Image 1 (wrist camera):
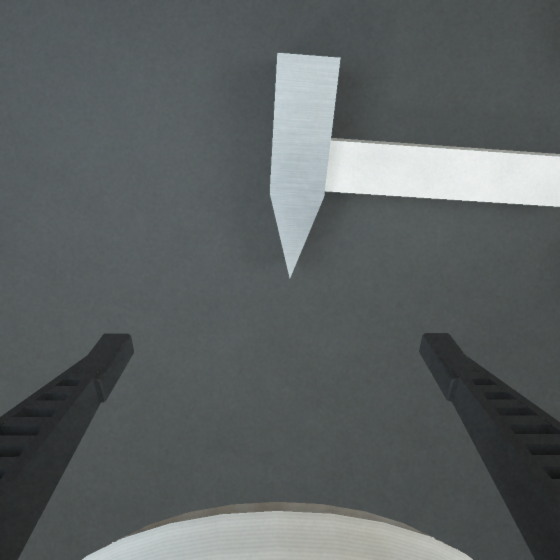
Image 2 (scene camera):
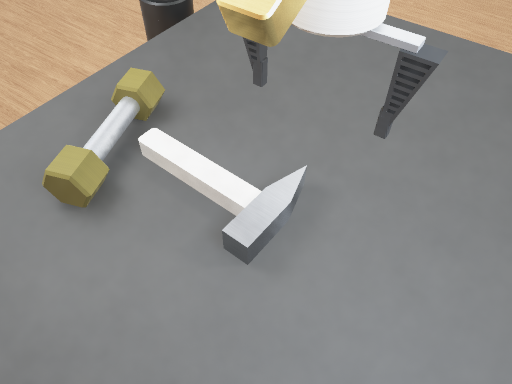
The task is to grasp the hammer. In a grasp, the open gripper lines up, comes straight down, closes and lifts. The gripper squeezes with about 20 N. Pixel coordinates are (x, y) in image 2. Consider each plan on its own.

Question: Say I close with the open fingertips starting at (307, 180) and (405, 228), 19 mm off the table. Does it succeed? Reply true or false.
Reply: false

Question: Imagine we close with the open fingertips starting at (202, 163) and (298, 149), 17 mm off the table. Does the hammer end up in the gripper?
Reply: No
